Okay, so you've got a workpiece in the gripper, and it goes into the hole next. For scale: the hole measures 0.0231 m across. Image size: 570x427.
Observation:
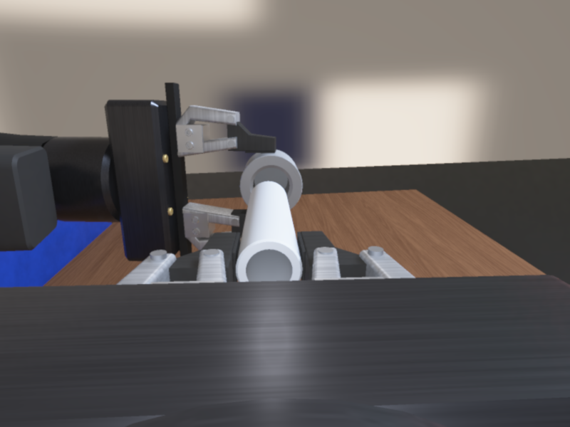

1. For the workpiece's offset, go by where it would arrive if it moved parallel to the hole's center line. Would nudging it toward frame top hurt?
No
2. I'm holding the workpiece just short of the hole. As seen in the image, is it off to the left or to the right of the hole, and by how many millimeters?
To the left, 2 mm
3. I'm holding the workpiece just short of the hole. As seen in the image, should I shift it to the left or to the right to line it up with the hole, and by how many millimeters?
To the right, 2 mm
